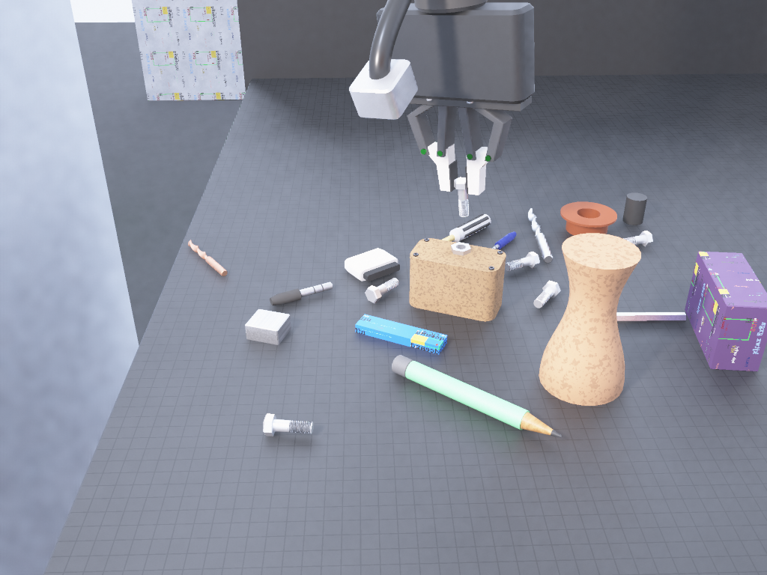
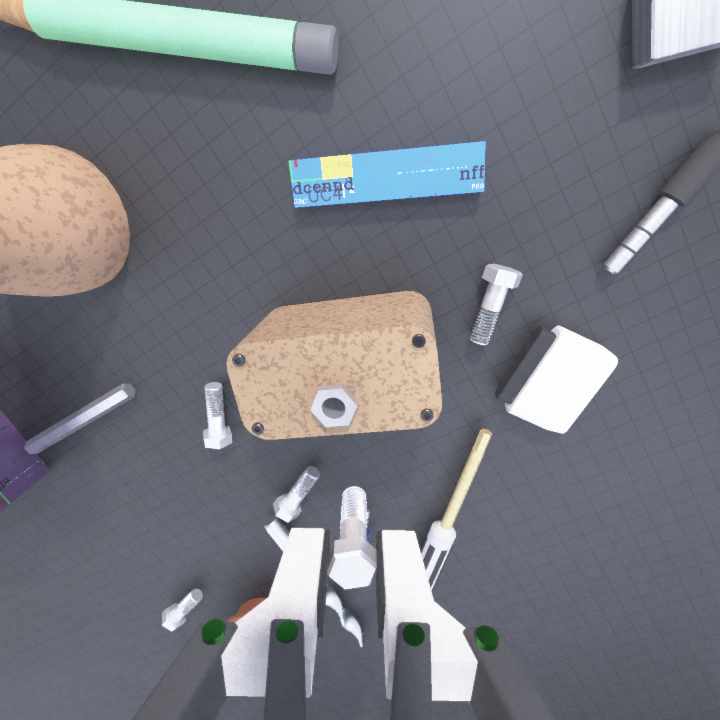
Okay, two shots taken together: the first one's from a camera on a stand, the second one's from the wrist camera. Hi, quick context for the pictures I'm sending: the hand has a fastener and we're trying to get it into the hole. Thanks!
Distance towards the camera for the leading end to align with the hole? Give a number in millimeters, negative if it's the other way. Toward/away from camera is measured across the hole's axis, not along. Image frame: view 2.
21
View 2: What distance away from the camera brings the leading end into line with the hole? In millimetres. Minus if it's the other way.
-21
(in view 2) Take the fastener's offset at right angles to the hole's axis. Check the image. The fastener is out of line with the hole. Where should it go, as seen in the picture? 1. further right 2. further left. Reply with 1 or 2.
2
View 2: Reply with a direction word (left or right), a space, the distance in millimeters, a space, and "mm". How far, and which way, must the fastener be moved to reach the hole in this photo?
left 14 mm
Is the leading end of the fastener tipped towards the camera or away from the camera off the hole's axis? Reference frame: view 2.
away
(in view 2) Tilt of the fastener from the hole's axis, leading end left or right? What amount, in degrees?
left, 5°
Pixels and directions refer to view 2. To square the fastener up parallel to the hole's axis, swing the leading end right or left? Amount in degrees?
right, 5°
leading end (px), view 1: (464,215)
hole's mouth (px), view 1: (461,246)
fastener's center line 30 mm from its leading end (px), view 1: (462,180)
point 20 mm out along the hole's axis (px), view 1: (462,224)
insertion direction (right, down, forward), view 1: [0.00, 0.86, 0.51]
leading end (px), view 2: (354,495)
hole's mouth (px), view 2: (333,408)
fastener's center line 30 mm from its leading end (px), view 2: (352,570)
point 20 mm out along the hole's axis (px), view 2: (322,440)
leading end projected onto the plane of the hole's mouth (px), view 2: (359,465)
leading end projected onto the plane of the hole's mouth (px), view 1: (463,232)
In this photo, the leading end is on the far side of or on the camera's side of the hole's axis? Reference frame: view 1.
far side
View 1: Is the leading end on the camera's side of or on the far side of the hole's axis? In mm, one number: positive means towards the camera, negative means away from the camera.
-25
